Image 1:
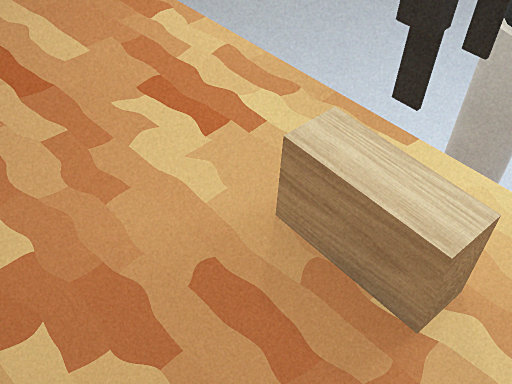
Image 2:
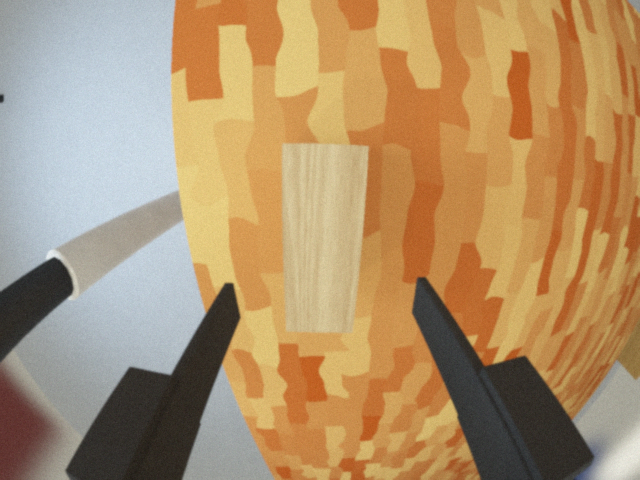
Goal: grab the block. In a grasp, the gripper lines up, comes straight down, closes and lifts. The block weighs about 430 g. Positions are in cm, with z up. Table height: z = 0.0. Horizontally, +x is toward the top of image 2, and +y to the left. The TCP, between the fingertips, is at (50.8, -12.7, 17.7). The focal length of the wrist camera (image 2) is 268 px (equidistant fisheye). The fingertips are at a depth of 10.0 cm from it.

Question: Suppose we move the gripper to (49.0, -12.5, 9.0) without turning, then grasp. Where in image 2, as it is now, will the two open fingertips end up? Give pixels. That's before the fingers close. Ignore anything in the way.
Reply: (272, 255) and (370, 252)

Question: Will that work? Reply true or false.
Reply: false

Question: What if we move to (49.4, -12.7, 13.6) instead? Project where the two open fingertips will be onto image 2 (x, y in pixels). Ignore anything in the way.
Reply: (261, 281) and (387, 277)

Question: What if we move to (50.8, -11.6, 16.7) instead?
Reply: (220, 286) and (381, 283)

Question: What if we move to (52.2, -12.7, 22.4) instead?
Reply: (178, 358) and (479, 349)

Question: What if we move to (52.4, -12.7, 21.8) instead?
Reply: (186, 335) and (470, 326)
